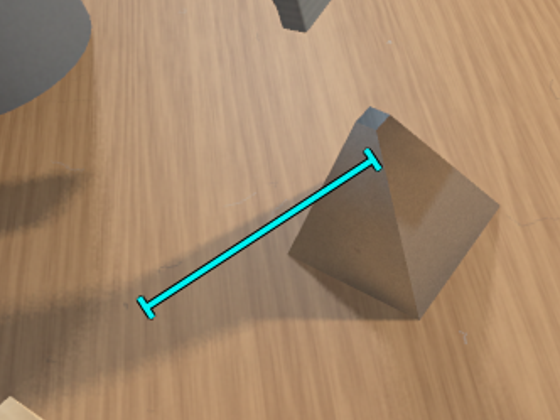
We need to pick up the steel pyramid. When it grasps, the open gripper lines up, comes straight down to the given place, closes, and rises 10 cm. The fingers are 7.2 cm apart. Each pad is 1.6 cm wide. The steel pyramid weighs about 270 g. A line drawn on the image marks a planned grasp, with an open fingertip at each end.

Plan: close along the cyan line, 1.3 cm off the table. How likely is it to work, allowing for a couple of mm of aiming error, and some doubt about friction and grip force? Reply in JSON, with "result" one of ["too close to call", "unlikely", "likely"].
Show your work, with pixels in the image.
Open fingertips: (145, 307) and (372, 159)
Way in: a finger hits the steel pyramid at (381, 125).
Answer: {"result": "unlikely"}
